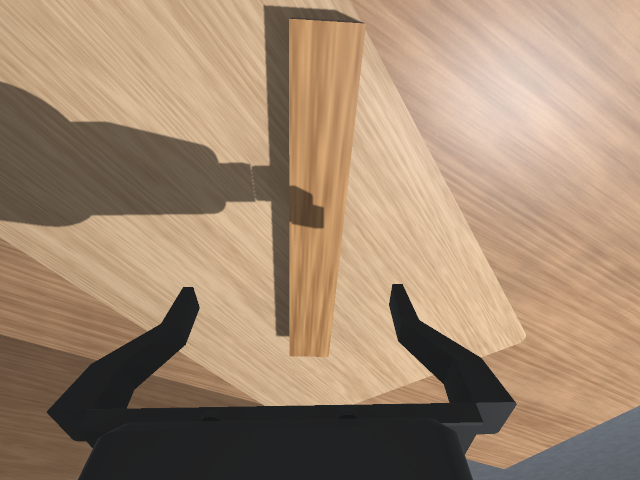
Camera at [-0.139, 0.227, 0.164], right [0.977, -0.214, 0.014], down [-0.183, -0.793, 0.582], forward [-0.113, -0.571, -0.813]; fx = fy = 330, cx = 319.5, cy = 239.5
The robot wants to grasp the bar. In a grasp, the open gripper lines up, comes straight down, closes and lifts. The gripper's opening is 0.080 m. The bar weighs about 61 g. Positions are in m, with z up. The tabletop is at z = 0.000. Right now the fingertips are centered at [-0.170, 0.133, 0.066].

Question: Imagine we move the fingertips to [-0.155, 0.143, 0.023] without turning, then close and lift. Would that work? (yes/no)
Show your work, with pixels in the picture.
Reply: Open fingertips: [240, 217] and [401, 214]
Their height above the table: 0.023 m
Way in: clear.
Between the pads: nothing. They close 0.006 m short of it.
Answer: no

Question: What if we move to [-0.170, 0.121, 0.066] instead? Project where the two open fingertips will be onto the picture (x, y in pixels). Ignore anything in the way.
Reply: [208, 317] and [393, 314]

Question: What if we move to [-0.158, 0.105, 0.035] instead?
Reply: [257, 288] and [406, 286]

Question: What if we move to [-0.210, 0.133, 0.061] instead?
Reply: [115, 303] and [297, 300]
